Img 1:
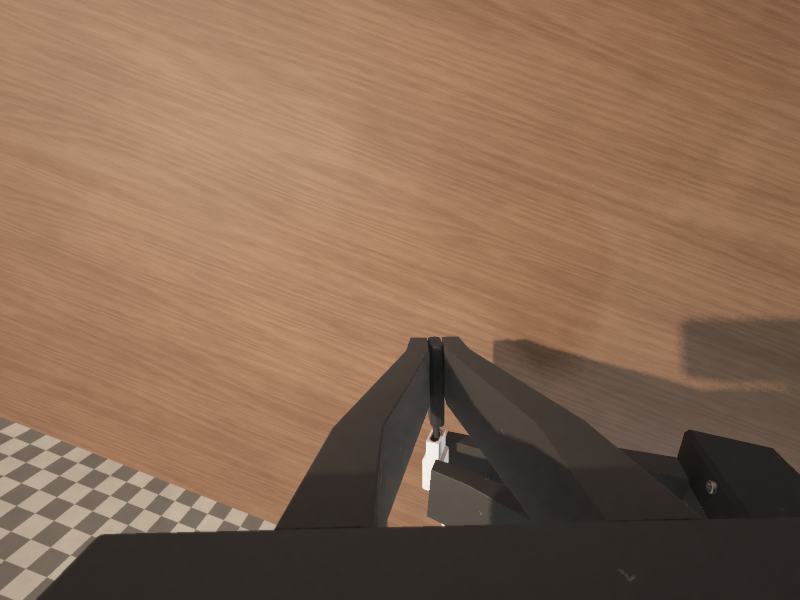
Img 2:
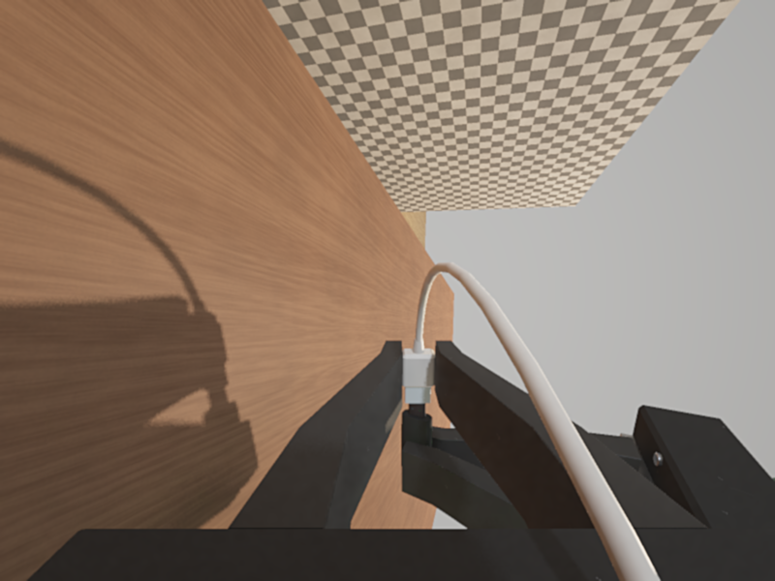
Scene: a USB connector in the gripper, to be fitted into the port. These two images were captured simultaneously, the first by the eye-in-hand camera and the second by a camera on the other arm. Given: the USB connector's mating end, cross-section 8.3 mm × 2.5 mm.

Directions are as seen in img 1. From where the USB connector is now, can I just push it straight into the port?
Not yet. Roll the USB connector 23 deg clockwise, as seen from its back end. Then push it straight in.

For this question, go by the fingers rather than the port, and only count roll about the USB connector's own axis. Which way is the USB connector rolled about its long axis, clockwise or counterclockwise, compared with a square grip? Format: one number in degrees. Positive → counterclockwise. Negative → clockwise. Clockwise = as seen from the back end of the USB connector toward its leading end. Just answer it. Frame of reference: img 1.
2
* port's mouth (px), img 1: (435,435)
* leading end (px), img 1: (436,432)
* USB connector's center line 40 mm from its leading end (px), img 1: (435,346)
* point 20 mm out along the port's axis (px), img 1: (436,393)
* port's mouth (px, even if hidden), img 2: (417,399)
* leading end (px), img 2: (417,401)
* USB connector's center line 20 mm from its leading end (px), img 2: (416,438)
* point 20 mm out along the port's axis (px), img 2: (416,436)
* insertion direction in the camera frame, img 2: [0.00, -0.97, -0.25]
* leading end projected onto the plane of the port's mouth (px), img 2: (417,399)
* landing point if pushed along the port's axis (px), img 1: (436,435)
